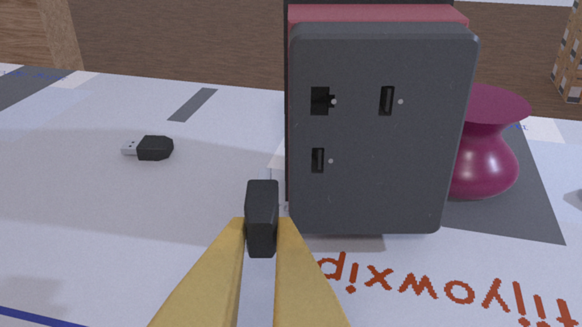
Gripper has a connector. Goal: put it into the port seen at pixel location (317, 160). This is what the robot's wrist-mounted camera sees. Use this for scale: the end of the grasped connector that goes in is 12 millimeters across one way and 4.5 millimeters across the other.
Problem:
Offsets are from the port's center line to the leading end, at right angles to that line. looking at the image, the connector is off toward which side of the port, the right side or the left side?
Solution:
the left side

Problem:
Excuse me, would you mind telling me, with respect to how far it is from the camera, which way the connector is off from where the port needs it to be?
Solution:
Too near the camera
